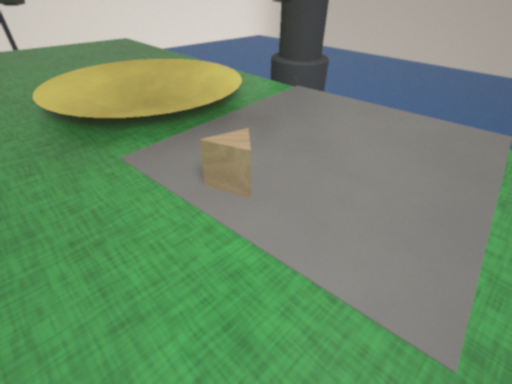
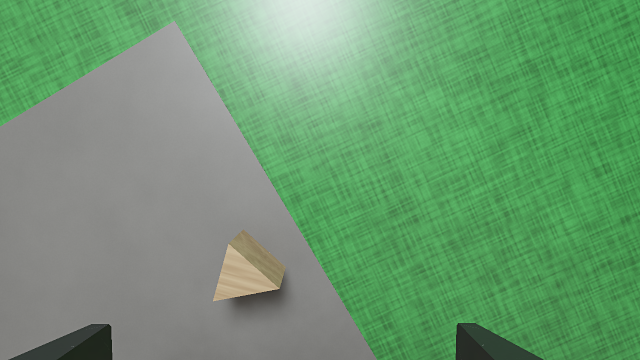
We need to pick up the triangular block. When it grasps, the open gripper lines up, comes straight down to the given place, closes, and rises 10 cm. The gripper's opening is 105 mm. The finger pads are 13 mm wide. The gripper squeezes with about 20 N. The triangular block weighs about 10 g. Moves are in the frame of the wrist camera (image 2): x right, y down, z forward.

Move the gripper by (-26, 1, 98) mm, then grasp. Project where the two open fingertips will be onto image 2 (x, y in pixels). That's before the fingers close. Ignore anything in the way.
(166, 267) and (346, 267)

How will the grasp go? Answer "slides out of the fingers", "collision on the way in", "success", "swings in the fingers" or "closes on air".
success

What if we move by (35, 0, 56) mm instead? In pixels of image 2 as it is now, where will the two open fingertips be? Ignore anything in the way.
(258, 287) and (485, 287)

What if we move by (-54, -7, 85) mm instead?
(104, 258) and (296, 258)

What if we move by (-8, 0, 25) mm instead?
(130, 313) and (410, 312)

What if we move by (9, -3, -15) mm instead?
(113, 357) and (511, 356)

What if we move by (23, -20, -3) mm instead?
(184, 281) and (537, 281)

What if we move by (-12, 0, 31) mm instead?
(129, 306) and (396, 306)
